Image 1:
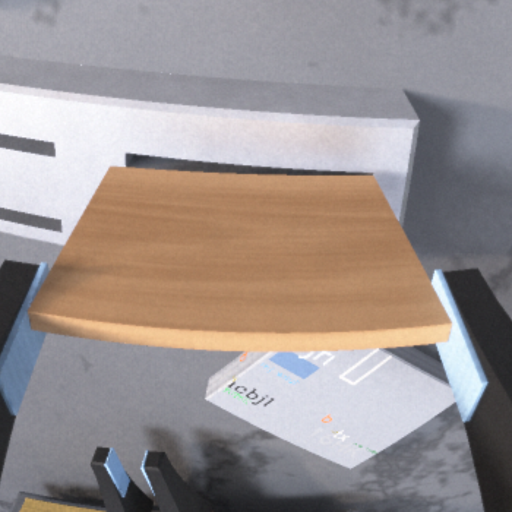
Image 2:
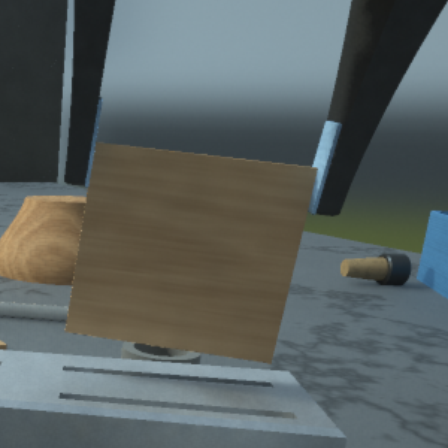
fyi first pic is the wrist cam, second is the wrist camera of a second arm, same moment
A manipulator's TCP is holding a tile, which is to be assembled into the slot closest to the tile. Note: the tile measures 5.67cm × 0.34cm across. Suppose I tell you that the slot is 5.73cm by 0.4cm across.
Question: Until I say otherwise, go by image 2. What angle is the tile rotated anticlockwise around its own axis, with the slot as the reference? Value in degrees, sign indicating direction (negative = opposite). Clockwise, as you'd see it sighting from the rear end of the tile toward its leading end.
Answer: 1

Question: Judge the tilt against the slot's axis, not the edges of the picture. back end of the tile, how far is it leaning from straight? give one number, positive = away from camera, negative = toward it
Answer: +4°

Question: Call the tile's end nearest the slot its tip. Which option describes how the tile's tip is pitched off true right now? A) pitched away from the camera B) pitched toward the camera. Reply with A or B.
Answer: B

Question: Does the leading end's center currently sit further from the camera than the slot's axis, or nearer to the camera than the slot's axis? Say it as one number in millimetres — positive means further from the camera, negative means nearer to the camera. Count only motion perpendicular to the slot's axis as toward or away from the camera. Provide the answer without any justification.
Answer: 2

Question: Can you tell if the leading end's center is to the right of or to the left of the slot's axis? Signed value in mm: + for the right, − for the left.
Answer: -1

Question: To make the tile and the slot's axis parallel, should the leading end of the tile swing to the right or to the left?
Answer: right

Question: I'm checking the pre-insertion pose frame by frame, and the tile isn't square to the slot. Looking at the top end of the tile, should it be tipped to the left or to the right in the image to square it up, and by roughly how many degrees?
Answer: To the left, about 5°

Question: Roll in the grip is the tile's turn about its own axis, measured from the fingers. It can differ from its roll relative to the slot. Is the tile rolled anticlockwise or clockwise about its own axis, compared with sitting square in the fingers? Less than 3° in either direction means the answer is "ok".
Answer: ok
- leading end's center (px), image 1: (241, 180)
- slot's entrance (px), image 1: (247, 173)
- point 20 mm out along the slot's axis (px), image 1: (238, 217)
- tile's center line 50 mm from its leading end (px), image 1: (240, 330)
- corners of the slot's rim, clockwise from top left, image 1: (125, 152), (373, 172), (371, 188), (125, 167)
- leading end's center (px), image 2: (165, 346)
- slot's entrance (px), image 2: (165, 376)
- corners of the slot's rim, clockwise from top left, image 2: (63, 366), (270, 382), (274, 387), (62, 370)
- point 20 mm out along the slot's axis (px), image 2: (172, 307)
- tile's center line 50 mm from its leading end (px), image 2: (201, 165)
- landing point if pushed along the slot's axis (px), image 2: (162, 373)
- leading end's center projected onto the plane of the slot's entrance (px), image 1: (245, 164)

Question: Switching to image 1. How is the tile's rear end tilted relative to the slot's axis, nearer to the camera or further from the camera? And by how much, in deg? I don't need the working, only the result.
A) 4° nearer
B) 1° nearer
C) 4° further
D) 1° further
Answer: A

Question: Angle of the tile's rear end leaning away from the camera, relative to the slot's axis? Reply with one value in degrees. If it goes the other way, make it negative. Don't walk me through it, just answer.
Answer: -4
